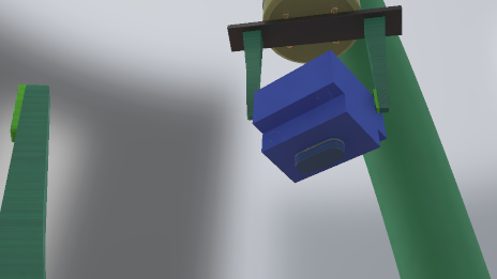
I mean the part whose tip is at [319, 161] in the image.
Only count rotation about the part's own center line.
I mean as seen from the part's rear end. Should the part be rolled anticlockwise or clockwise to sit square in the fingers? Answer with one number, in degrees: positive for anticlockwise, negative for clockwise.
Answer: +31
